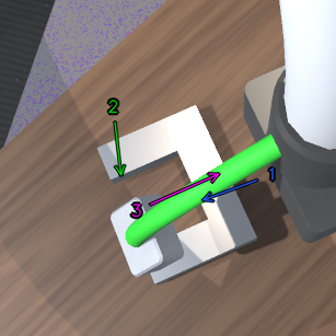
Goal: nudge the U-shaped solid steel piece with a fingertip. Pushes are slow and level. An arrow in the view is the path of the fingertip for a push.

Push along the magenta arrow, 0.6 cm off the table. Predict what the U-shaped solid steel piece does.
It slides along with almost no turn.
